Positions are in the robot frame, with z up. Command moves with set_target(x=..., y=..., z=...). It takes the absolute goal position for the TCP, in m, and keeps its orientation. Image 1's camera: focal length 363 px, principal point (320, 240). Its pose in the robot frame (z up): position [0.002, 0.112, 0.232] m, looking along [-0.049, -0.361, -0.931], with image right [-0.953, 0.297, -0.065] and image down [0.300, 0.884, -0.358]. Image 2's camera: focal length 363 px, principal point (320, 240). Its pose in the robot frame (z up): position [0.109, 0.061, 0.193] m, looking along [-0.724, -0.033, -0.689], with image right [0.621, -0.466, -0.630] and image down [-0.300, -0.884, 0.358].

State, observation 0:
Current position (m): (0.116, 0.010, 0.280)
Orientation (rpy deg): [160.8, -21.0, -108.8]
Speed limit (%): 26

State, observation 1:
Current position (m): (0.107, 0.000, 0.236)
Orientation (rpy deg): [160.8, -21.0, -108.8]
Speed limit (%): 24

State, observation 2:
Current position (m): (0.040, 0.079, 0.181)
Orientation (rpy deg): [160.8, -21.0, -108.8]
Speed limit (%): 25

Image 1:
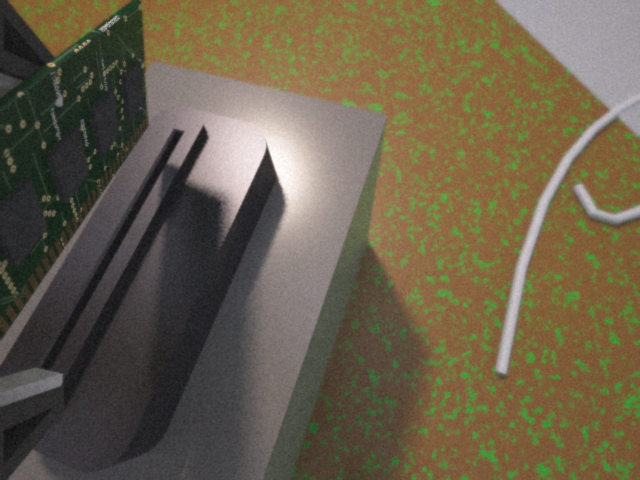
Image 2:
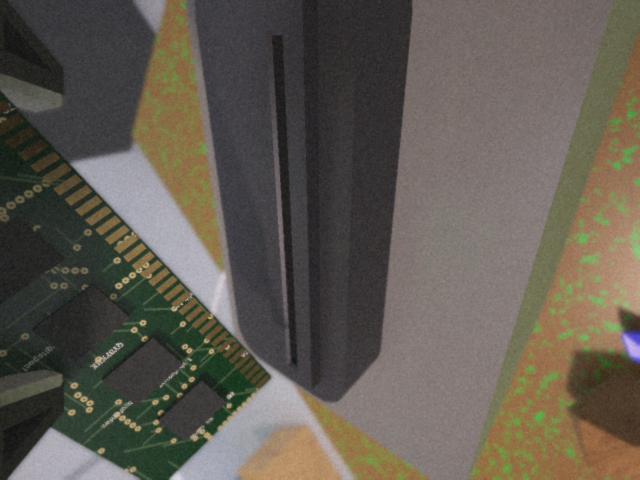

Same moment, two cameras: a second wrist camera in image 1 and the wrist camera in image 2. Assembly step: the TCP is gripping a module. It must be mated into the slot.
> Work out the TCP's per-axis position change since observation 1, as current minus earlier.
(-0.067, 0.079, -0.055)
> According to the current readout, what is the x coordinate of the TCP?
0.040 m
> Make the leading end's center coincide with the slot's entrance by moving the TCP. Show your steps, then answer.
Now at (0.040, 0.079, 0.181)
Move by (0.006, -0.006, -0.023)
x: 0.040 + 0.006 = 0.046
y: 0.079 - 0.006 = 0.073
z: 0.181 - 0.023 = 0.158
So: set_target(x=0.046, y=0.073, z=0.158)
